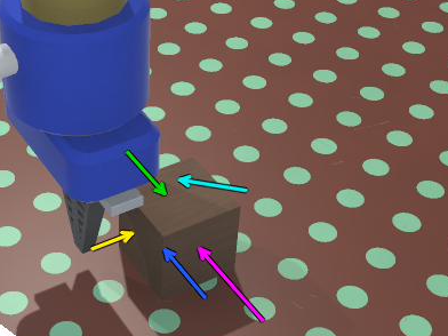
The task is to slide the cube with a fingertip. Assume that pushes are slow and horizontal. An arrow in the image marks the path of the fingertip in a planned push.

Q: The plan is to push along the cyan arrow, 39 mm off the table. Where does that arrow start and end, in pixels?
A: From (245, 190) to (180, 179)

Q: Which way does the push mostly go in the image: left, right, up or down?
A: left

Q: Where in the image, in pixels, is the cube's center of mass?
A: (177, 227)

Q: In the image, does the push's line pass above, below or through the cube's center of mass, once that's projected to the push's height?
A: Above it

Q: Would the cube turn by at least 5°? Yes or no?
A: Yes
